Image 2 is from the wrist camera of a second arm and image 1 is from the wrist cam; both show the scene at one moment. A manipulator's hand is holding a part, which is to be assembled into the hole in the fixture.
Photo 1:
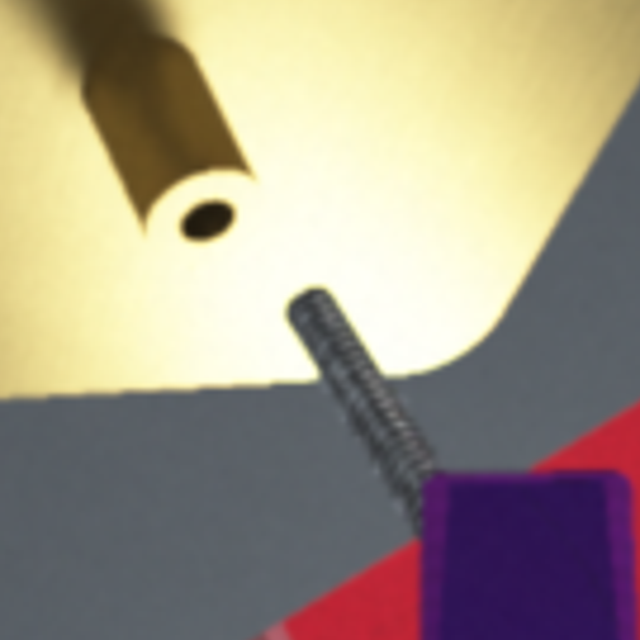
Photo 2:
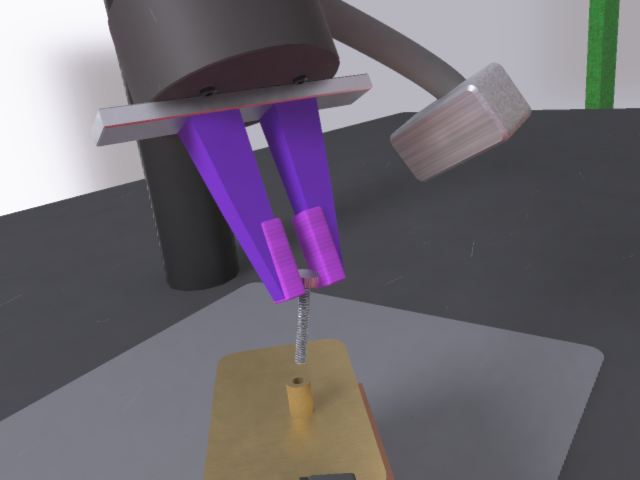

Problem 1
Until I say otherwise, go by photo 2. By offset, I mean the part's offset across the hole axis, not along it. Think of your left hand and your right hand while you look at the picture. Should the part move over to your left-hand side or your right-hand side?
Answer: It should move over to the left-hand side.
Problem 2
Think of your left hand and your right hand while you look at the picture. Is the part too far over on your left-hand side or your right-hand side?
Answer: It's too far over on the right-hand side.
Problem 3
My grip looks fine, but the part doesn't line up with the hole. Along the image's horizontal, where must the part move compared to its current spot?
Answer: To the left of it.
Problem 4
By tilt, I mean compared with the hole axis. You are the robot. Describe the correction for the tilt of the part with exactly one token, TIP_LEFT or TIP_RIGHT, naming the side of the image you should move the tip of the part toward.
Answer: TIP_RIGHT
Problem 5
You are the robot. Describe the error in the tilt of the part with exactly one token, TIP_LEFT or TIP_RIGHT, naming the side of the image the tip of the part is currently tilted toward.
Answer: TIP_LEFT
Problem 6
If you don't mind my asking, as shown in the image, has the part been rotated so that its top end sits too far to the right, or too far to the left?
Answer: Its top end sits 10° too far to the right.
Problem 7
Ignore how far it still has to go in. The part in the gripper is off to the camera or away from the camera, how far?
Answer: To the camera, 3 mm.
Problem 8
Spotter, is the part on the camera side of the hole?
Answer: Yes
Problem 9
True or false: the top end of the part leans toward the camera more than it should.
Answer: False
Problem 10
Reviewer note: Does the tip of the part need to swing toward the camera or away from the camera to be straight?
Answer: The tip needs to swing 3° away from the camera.
